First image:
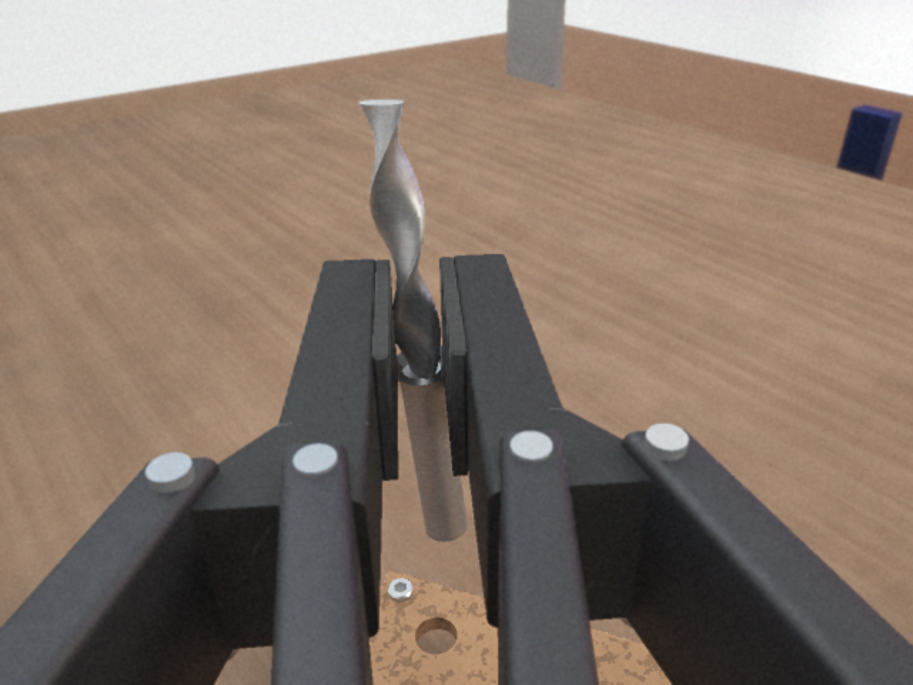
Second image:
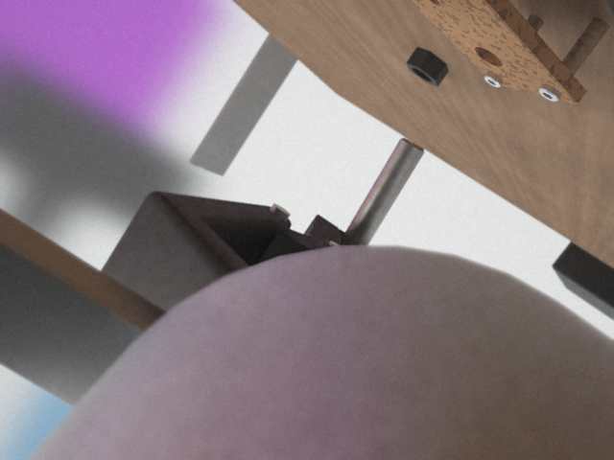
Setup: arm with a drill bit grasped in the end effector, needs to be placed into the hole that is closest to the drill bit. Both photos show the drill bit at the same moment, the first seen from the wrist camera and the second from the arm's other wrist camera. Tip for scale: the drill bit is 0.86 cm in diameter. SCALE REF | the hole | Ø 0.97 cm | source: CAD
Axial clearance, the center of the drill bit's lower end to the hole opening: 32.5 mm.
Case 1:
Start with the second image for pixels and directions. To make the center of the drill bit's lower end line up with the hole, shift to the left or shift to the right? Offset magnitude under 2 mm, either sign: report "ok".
right

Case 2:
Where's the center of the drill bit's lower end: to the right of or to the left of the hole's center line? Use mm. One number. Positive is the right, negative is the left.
-3.3

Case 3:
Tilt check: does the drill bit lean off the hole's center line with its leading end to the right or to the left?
left

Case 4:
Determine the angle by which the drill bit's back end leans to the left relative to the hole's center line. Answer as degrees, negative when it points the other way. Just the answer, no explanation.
-4

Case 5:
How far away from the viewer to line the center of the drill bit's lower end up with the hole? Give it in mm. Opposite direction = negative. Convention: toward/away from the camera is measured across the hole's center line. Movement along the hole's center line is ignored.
-0.3

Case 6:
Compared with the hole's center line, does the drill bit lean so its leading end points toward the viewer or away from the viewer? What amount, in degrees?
toward, 6°

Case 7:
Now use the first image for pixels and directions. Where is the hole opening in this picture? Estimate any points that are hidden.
(436, 635)

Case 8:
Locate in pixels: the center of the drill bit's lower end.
(447, 530)

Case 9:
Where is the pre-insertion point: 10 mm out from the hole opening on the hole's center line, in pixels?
(434, 606)

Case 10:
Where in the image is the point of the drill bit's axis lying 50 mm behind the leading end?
(412, 309)

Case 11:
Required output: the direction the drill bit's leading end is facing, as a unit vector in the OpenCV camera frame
[0.10, 0.88, 0.47]

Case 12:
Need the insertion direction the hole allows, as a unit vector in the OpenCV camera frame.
[0.00, 0.84, 0.54]

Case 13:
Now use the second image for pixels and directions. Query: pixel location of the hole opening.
(488, 56)

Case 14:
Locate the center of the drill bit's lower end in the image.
(413, 143)

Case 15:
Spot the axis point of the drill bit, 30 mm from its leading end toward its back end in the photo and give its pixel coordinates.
(364, 225)

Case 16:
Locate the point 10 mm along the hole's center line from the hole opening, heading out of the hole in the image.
(467, 86)

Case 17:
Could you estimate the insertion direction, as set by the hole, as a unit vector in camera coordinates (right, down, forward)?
[0.56, -0.81, -0.16]

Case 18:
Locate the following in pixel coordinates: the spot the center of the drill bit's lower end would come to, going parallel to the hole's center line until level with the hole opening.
(479, 50)

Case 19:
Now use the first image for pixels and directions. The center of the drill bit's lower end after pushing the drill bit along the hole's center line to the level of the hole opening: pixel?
(450, 631)

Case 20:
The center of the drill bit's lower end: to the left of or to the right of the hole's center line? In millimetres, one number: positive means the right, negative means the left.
3.2

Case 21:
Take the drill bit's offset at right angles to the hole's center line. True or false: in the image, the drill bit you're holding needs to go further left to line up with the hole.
True
